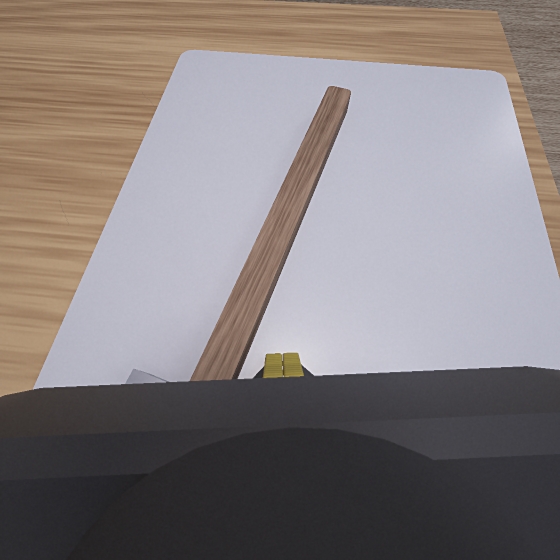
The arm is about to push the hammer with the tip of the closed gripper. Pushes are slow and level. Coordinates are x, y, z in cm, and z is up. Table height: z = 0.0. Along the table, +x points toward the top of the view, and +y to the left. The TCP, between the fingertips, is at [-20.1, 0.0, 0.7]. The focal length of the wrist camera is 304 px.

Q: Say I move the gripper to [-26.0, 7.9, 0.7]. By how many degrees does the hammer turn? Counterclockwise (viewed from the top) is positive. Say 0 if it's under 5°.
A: -62
